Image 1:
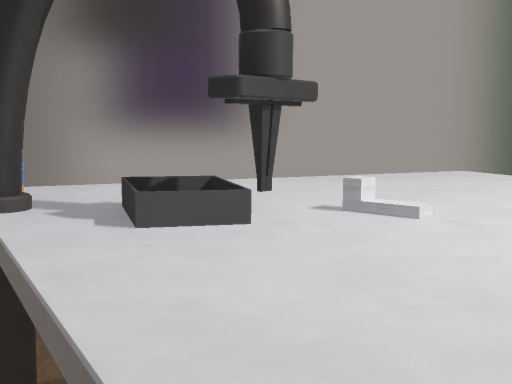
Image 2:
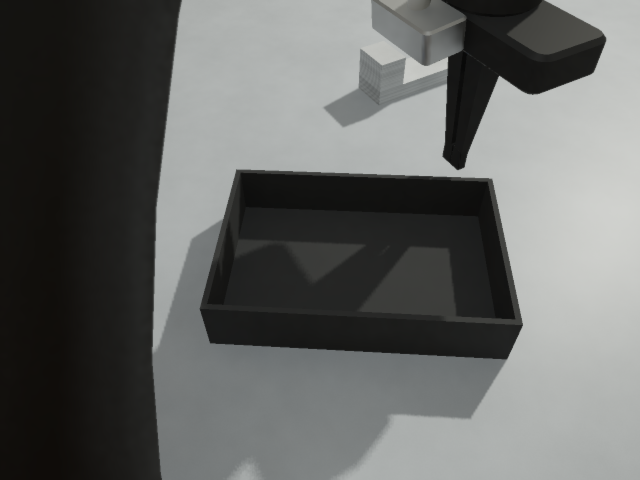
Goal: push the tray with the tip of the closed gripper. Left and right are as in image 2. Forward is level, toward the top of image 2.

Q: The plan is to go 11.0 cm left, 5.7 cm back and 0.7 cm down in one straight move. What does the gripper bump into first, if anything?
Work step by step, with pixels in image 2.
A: Path of the gripper's tip: [453, 162] to [320, 218]
Height above the table: 3.7 cm to 2.9 cm
After 2.7 cm, a finger hits the tray at [431, 176].
Answer: The tray
